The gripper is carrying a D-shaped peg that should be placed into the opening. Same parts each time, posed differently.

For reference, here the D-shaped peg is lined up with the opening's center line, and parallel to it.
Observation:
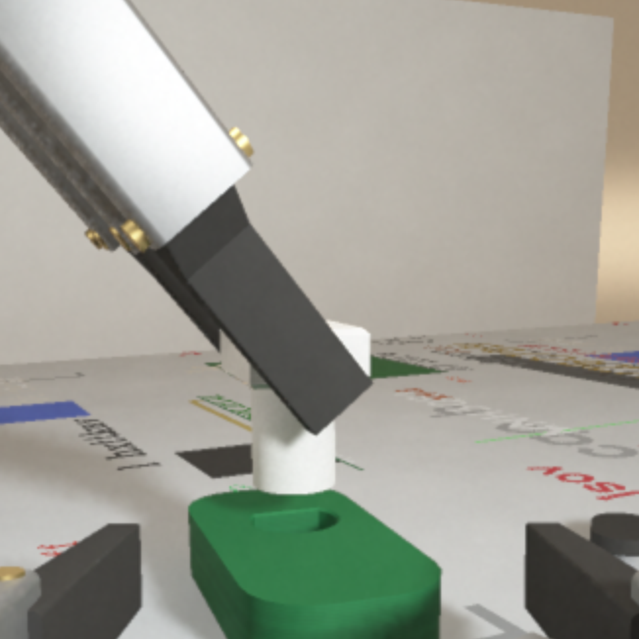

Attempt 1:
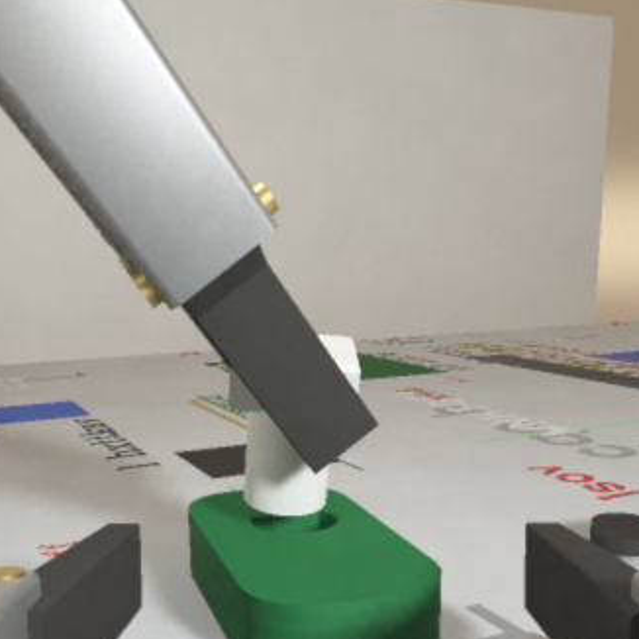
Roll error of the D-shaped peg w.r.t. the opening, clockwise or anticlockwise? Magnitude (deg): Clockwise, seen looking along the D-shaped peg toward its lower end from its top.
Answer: Clockwise, 18°

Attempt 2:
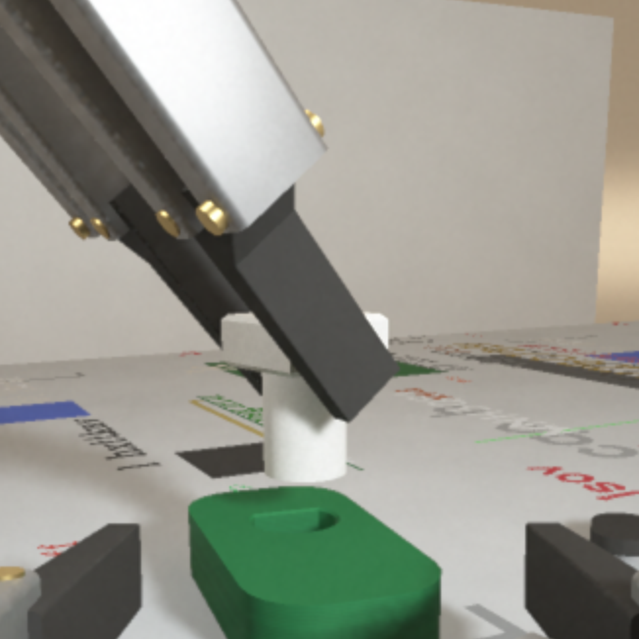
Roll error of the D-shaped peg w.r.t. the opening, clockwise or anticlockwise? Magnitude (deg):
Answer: Anticlockwise, 18°

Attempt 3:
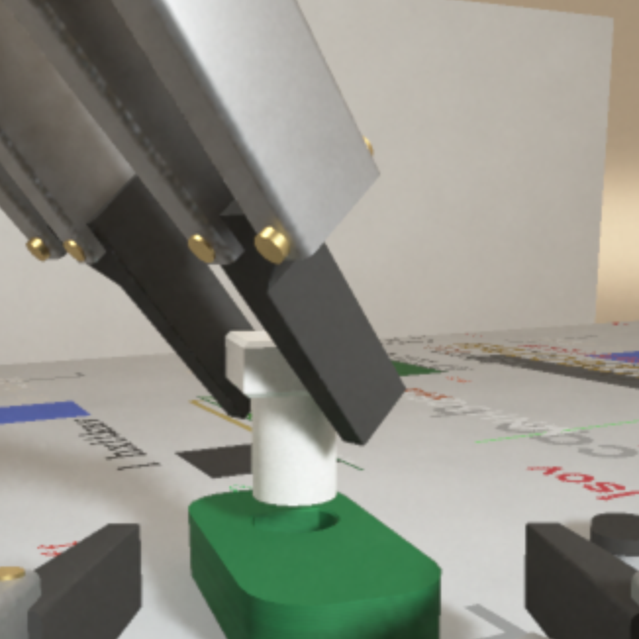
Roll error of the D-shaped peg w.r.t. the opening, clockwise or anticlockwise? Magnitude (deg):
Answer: Clockwise, 5°

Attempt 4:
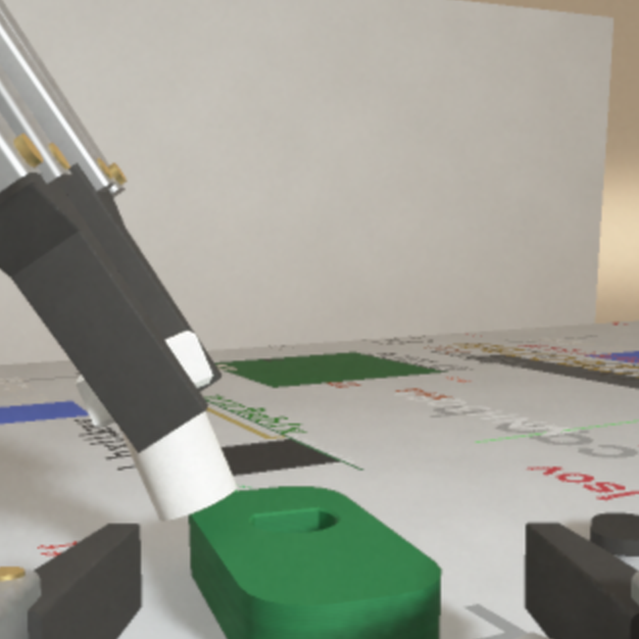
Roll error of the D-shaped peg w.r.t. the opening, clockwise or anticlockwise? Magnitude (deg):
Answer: Clockwise, 6°

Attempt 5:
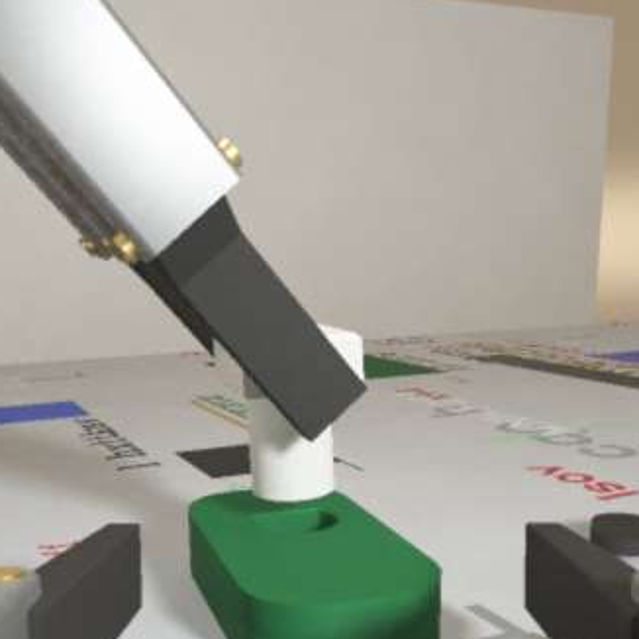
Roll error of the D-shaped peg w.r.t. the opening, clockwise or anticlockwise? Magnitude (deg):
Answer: 0°

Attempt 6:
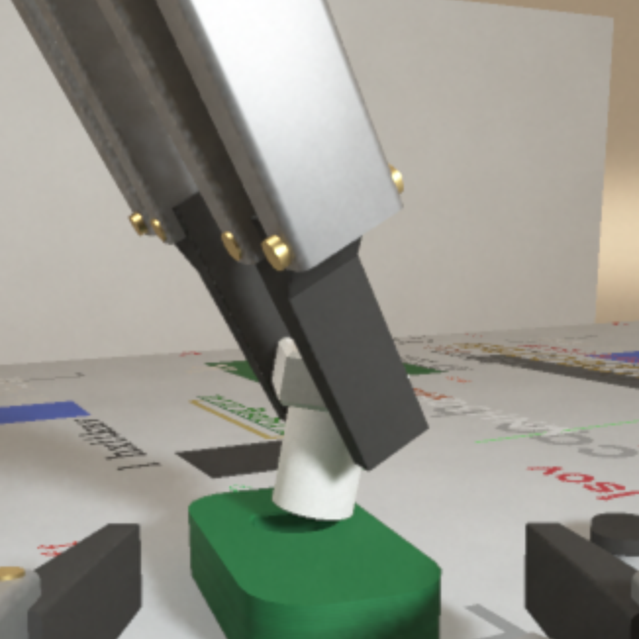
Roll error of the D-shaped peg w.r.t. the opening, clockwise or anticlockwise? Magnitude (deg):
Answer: Clockwise, 13°

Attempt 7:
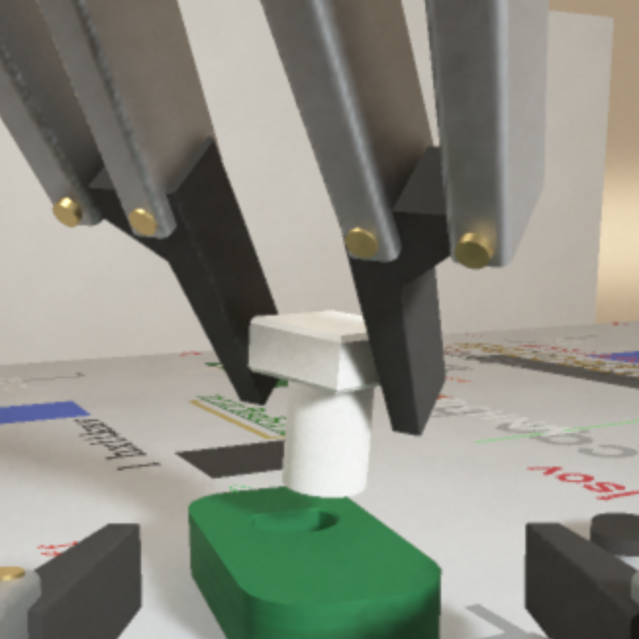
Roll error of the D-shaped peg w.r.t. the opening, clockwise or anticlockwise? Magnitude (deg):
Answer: Anticlockwise, 28°
